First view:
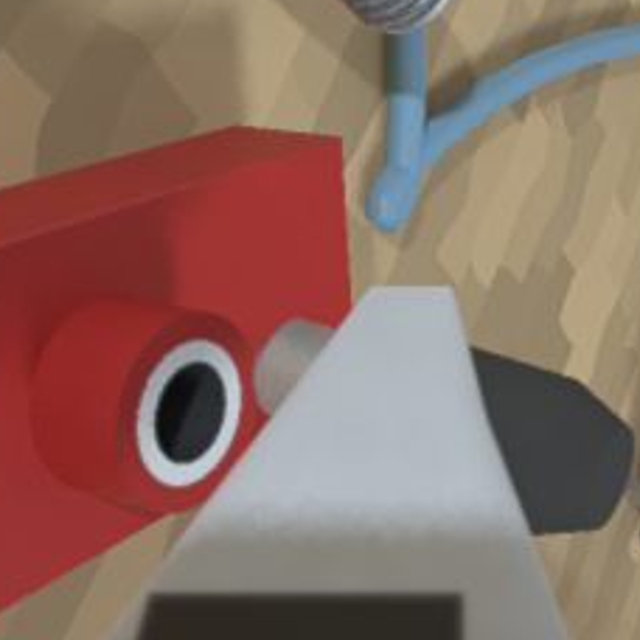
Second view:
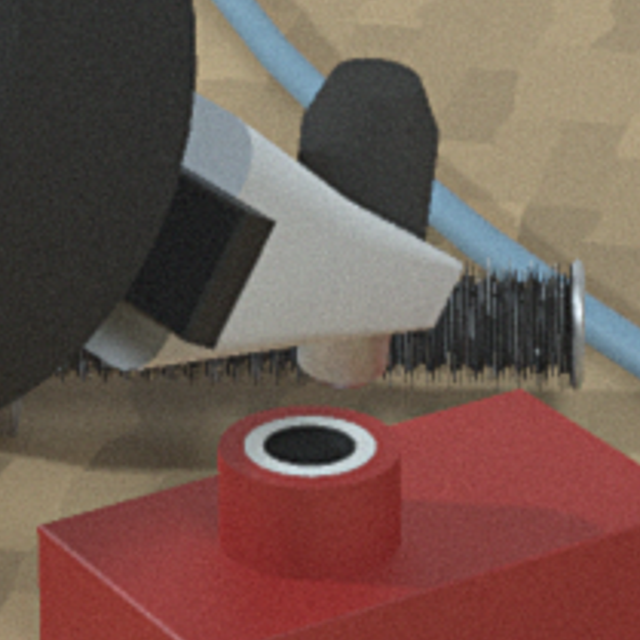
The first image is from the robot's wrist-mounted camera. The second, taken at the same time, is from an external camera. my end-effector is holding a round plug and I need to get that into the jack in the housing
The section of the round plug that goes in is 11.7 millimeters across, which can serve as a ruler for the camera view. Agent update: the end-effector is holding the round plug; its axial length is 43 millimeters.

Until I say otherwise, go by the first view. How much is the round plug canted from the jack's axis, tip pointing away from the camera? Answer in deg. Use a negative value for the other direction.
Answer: -5

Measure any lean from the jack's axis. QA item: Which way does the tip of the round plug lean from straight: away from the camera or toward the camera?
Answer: The tip leans 5° toward the camera.

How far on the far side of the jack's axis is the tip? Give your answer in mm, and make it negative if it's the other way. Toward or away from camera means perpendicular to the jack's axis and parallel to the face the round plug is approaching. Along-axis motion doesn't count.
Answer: 4.5

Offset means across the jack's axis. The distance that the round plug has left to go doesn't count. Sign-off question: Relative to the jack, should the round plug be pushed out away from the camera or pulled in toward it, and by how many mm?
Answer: In toward the camera, 4.5 mm

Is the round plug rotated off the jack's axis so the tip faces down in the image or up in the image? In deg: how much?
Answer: up, 6°

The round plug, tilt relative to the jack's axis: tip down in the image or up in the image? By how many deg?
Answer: up, 6°

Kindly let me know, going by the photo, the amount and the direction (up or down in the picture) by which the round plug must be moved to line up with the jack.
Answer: Down, 7.7 mm

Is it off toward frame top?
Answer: Yes
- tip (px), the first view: (275, 363)
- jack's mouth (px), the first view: (191, 413)
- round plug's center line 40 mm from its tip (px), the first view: (586, 469)
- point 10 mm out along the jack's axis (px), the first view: (258, 429)
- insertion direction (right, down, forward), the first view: [-0.86, -0.15, 0.48]
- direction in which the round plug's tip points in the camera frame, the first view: [-0.87, -0.27, 0.41]
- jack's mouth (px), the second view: (309, 445)
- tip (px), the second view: (340, 372)
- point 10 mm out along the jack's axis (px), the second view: (309, 375)
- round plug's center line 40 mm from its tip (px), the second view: (374, 98)
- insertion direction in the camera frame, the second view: [0.02, 0.92, 0.39]
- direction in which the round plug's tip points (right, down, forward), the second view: [-0.07, 0.88, 0.48]
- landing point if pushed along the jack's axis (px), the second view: (339, 418)
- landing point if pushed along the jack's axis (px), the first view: (231, 354)
